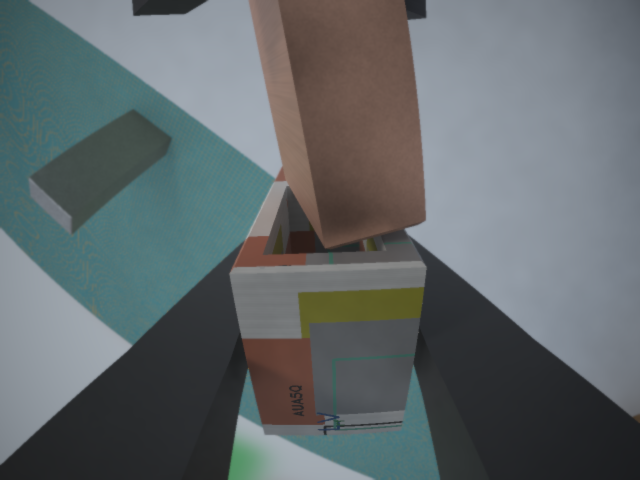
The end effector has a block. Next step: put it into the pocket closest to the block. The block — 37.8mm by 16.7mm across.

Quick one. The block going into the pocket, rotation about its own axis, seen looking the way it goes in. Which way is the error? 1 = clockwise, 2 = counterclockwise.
2
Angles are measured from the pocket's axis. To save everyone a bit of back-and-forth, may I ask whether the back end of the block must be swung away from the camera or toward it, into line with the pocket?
Away
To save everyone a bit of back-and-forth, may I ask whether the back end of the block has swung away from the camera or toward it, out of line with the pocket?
Toward
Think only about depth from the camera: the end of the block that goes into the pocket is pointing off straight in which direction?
Away from the camera
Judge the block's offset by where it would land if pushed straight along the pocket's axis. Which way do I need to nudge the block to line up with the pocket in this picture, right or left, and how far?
Left, 3.7 mm
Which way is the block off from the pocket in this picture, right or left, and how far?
Right, 3.7 mm
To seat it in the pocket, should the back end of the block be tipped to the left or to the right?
right
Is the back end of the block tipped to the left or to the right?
left
